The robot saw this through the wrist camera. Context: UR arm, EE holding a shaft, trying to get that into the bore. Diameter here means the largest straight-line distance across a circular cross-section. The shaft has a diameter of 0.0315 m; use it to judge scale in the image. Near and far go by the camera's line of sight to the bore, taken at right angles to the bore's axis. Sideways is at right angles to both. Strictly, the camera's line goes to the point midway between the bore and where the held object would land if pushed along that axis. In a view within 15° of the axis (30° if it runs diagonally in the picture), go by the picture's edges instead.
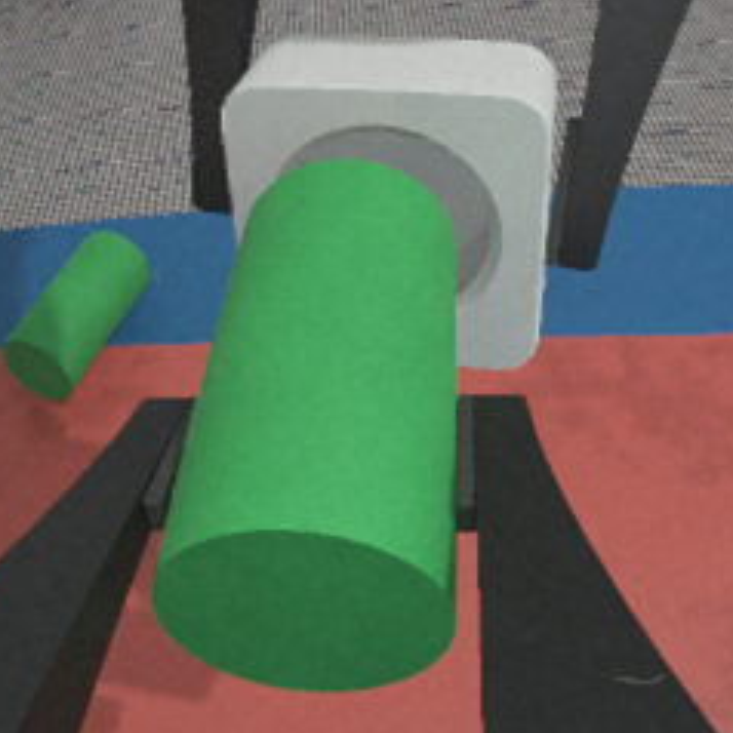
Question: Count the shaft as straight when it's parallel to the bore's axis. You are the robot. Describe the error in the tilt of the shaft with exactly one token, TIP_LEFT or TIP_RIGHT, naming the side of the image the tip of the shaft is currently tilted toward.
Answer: TIP_LEFT
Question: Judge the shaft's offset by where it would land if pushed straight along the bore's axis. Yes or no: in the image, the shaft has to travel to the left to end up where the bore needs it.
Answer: No
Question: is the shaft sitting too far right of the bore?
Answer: no
